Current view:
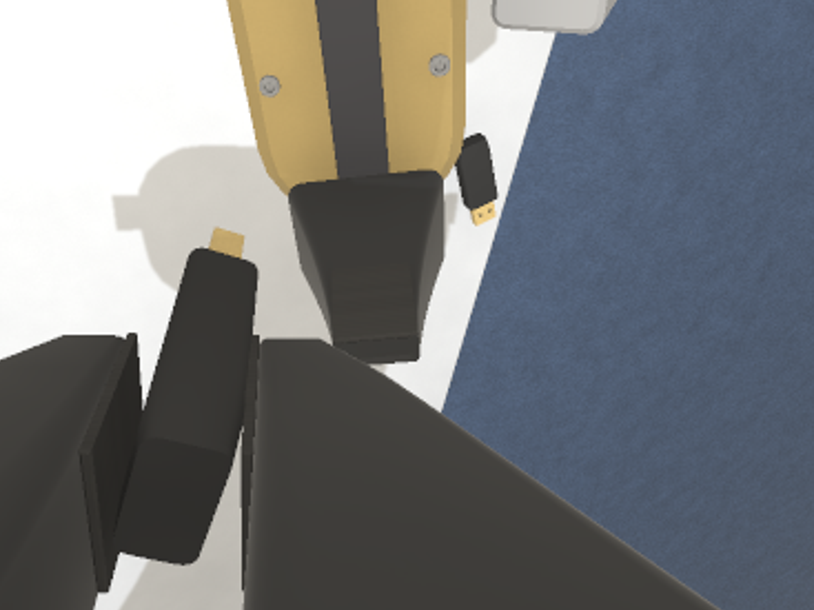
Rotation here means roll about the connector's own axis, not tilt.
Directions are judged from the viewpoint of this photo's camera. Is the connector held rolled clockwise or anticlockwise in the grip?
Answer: Clockwise
